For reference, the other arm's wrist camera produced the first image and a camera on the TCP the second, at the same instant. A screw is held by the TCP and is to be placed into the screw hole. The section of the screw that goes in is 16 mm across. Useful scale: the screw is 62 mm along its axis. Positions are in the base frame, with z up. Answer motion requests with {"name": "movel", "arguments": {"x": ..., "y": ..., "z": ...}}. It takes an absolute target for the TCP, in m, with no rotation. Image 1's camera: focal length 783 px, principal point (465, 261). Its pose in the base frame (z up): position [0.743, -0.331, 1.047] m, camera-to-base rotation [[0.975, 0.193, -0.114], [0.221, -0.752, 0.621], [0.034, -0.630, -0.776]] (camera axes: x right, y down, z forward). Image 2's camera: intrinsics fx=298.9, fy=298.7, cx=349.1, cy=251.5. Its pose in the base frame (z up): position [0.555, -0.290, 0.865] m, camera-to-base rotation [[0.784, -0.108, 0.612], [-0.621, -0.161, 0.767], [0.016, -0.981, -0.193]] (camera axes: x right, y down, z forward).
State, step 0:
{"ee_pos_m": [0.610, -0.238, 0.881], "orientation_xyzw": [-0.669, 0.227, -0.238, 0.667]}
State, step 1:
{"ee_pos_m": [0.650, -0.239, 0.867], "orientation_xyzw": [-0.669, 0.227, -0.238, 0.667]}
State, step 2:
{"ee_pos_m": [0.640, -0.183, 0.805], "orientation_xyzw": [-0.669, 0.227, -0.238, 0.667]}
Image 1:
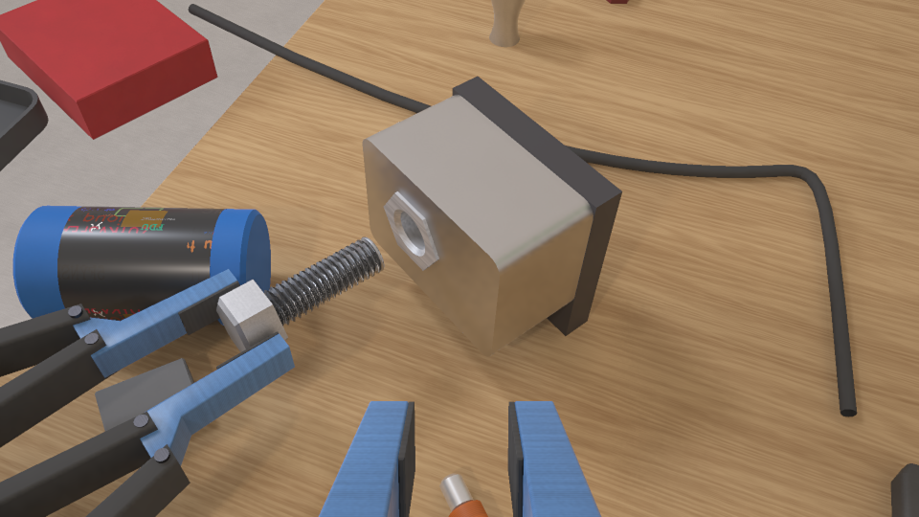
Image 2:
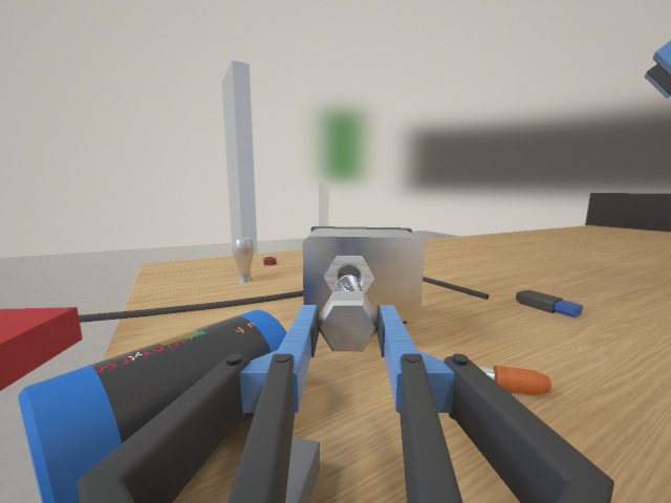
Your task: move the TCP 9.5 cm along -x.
{"name": "movel", "arguments": {"x": 0.545, "y": -0.183, "z": 0.805}}
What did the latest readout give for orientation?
[-0.669, 0.227, -0.238, 0.667]
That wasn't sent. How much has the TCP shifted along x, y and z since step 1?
[-0.010, 0.056, -0.062]
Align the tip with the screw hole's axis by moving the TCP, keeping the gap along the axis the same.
{"name": "movel", "arguments": {"x": 0.640, "y": -0.183, "z": 0.806}}
